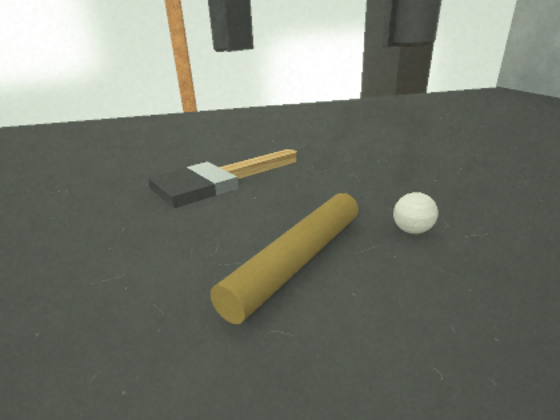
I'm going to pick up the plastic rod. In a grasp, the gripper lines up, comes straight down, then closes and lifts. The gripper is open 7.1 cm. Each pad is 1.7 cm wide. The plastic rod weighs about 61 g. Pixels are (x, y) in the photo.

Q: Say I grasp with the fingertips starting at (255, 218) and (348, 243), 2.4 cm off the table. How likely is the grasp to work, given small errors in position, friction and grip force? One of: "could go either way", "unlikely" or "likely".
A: unlikely
